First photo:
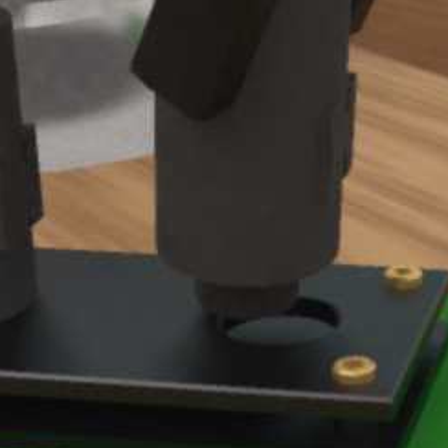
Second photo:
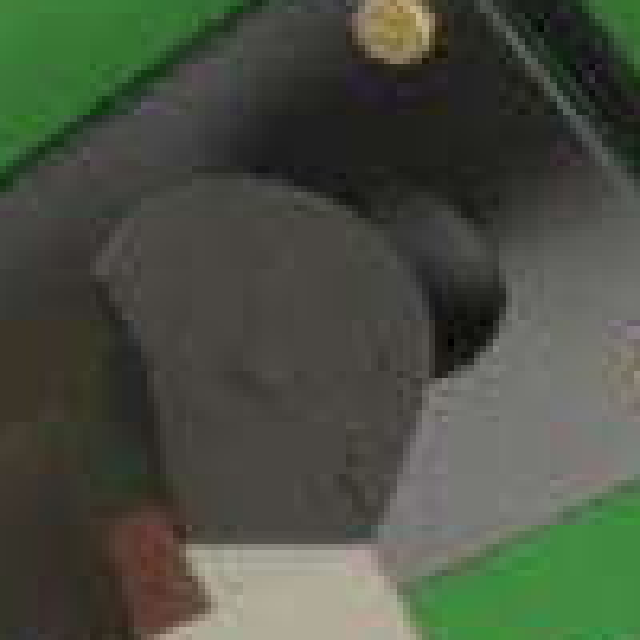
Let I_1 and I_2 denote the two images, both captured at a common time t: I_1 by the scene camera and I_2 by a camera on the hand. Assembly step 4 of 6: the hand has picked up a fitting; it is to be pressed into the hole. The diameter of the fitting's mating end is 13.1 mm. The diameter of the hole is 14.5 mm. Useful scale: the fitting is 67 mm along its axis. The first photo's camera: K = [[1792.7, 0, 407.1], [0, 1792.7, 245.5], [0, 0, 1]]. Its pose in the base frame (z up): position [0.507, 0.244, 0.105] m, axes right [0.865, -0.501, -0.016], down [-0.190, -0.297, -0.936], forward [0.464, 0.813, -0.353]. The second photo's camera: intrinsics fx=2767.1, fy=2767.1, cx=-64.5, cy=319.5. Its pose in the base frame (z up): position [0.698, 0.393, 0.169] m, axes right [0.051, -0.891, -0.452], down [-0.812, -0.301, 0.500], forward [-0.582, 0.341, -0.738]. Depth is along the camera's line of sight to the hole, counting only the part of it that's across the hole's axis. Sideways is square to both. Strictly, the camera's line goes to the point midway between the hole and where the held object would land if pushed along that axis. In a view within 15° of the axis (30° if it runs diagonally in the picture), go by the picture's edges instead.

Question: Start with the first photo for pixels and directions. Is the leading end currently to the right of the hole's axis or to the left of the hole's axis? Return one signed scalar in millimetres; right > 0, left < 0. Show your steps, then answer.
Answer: Leading end at (246, 295), hole at (279, 319)
Gap along the axis ≈ 1.0 mm
Pushed straight in, it lands at (247, 302)
Its miss has a component of 31.4 px left
Scale that way ≈ 8.02 px/mm
Offset = 31.4 / 8.02 = 3.9 mm
Answer: -3.9
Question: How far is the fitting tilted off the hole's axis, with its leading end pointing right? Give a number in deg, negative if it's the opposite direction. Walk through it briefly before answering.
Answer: Leading end at (246, 295)
30 mm back along its center line: (251, 73)
If it were straight, that would be at (234, 64)
The difference has a component of 16.2 px right
At about 8.39 px/mm, that's 16.2 / 8.39 = 1.9 mm
Its back end leans asin(1.9 / 30) = 4° that way, so its leading end points left
Answer: -4
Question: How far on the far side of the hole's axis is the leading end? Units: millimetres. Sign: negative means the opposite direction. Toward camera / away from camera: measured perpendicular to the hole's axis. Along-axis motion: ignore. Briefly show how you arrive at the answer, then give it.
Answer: The first photo: leading end at (246, 295), hole at (279, 319)
The second photo: leading end at (285, 271), hole at (391, 282)
Let g be the gap along the axis, d the offset away from the first photo's camera, and s the offset to the right in the first photo
s ≈ -3.9 mm
In the first photo it looks 3.2 mm out along the axis: 0.92 g + 0.39 d = 3.2
In the second photo it looks -6.3 mm across the axis (right is positive): -1.0 d + 0.09 s = -6.3
Solving: g = 1.0 mm, d = 5.9 mm
Answer: 5.9
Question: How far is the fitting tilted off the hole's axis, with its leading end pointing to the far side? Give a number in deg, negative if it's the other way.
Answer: 7
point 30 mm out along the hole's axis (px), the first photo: (268, 84)
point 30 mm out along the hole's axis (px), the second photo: (222, 534)
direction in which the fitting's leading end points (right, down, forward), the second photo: [0.33, -0.53, 0.78]
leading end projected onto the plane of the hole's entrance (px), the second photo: (290, 264)
